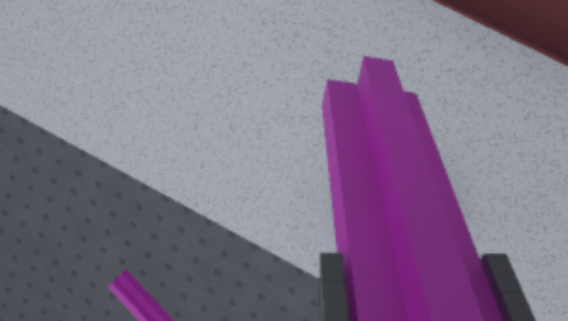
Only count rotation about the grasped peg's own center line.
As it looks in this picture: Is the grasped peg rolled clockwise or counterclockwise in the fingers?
clockwise
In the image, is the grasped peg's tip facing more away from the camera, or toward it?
away
